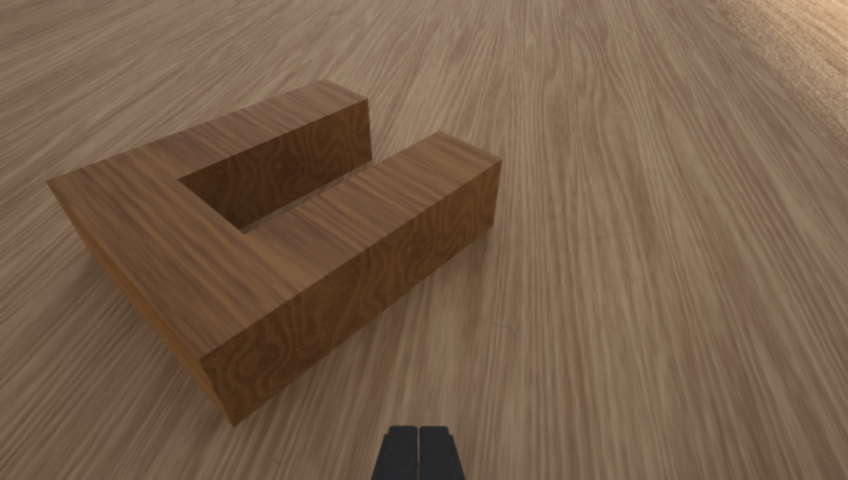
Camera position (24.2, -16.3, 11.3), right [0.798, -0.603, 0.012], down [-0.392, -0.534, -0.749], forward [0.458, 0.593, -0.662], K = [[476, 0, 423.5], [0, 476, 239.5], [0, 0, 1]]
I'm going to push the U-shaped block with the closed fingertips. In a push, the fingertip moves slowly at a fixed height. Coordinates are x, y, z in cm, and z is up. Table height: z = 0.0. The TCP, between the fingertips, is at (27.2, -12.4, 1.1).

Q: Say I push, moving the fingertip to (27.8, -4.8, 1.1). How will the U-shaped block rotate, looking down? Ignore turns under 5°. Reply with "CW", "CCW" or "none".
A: none

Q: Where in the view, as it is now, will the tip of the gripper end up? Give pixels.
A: (292, 243)

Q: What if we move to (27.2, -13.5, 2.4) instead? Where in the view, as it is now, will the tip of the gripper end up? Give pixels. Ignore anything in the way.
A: (453, 456)
